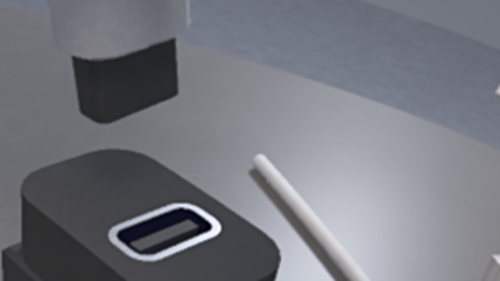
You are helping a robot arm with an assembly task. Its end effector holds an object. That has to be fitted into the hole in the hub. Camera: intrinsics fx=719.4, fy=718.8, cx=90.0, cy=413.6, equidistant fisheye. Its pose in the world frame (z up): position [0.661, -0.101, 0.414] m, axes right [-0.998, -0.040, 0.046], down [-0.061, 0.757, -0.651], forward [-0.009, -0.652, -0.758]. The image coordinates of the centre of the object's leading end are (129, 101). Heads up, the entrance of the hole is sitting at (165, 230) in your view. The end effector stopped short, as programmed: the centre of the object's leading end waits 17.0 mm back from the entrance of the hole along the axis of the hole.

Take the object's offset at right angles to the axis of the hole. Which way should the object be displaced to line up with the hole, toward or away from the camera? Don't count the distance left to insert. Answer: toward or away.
toward
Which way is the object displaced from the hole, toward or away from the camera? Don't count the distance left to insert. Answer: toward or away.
away
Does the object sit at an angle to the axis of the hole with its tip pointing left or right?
Right
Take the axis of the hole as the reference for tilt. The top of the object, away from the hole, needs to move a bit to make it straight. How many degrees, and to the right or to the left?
8.8° to the right
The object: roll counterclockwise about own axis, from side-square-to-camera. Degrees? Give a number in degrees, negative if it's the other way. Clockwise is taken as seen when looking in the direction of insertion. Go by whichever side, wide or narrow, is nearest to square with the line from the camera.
+33.6
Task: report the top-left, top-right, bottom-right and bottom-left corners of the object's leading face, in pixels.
(74, 110), (154, 78), (184, 94), (101, 128)
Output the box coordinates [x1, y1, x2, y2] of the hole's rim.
[109, 204, 219, 260]
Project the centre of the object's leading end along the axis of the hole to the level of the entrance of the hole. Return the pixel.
(121, 195)
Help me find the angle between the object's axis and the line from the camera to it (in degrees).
61.6
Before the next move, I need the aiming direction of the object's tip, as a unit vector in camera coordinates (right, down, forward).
[0.12, 0.60, 0.79]
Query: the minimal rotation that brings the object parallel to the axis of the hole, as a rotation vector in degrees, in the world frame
[4, -9, 0]
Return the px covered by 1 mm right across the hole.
6.5
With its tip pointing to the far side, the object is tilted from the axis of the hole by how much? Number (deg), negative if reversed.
+4.9
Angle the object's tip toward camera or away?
toward
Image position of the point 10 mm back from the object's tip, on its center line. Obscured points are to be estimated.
(123, 42)
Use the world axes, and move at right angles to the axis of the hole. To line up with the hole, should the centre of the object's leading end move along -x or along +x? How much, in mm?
6.8 mm -x
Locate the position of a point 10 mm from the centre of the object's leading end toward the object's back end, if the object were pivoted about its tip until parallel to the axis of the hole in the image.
(135, 40)
